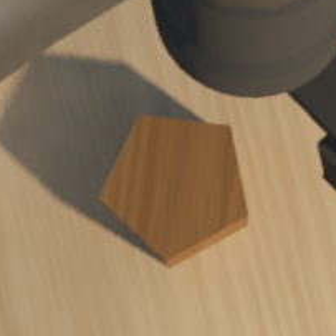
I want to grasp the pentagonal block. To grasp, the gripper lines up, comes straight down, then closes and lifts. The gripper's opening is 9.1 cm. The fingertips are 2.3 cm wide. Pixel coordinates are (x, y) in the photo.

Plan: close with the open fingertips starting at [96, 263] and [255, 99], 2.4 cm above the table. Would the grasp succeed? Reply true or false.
true
